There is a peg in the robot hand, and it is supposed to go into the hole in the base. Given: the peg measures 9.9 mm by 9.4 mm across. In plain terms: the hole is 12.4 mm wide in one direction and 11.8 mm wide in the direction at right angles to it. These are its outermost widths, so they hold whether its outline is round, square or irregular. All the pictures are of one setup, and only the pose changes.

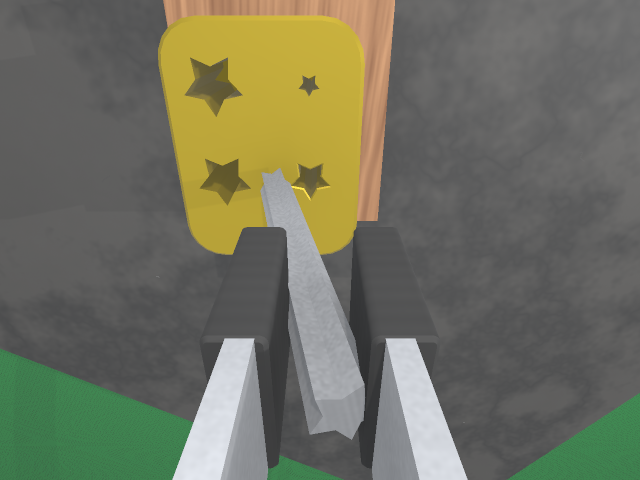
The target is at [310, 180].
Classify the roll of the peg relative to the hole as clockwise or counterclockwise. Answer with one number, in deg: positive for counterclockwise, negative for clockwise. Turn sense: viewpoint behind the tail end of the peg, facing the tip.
11
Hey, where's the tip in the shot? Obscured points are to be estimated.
[274, 182]
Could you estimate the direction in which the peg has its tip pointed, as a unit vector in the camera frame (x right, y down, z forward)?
[-0.20, -0.45, 0.87]

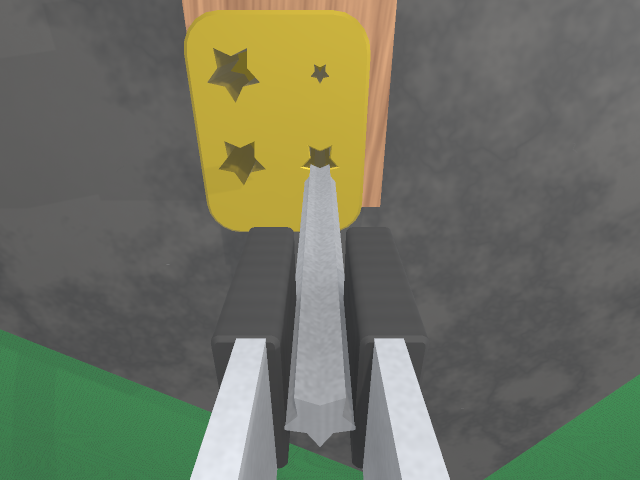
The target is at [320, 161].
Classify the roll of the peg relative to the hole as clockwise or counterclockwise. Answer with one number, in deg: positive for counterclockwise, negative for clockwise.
0
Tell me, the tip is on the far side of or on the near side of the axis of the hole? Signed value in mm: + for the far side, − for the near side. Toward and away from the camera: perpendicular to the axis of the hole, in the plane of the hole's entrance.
0.0
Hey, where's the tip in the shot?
[320, 176]
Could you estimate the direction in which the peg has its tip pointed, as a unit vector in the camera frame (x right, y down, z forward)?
[0.00, -0.48, 0.88]

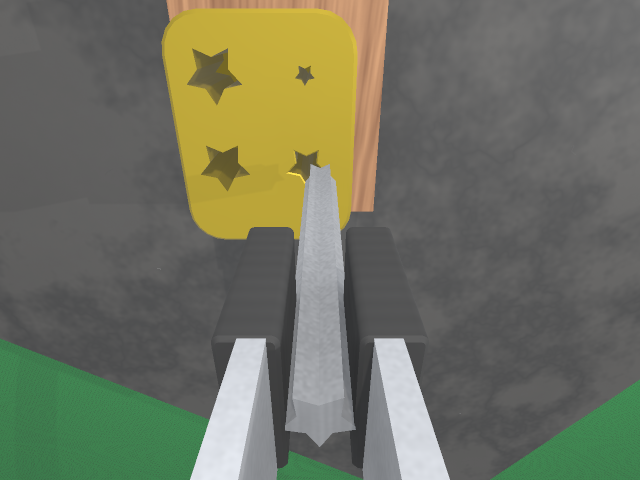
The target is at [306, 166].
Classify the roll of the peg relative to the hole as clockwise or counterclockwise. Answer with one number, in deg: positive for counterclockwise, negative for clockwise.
1
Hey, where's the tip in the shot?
[320, 176]
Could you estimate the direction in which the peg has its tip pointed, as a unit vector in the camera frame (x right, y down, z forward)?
[0.00, -0.48, 0.88]

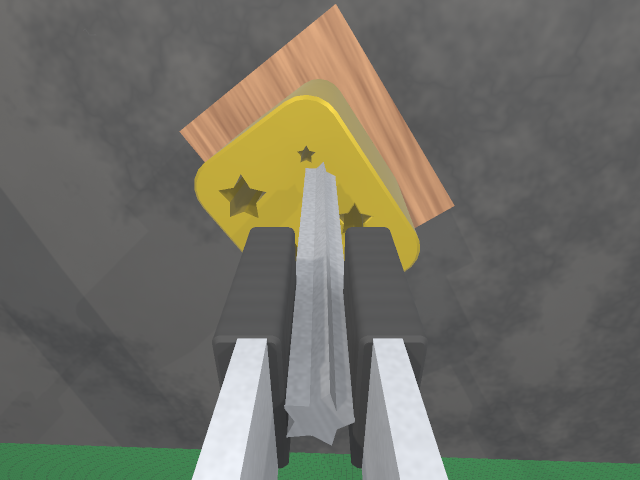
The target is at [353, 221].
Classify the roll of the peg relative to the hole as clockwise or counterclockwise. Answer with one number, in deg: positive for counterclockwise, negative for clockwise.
-15
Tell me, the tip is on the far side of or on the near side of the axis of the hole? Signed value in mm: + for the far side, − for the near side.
-18.5
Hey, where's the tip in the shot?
[319, 176]
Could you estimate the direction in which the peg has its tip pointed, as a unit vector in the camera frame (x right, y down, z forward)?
[0.00, -0.48, 0.88]

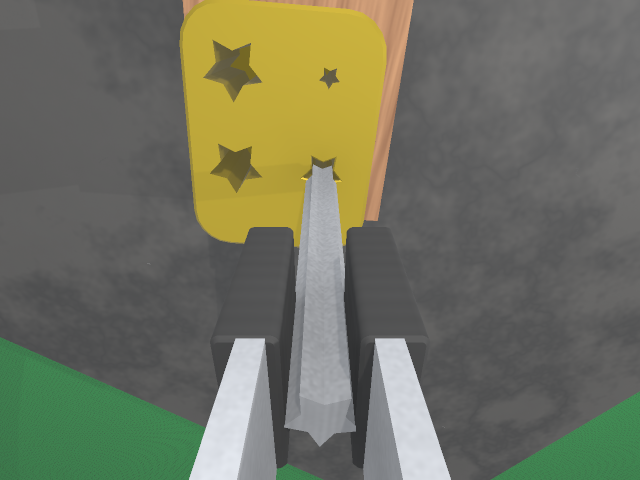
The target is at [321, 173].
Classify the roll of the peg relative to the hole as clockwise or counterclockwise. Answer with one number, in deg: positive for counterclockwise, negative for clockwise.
0
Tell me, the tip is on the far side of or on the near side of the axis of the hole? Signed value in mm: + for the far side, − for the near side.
0.4
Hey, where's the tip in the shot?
[321, 177]
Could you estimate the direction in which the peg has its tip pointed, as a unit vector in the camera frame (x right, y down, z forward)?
[0.00, -0.48, 0.88]
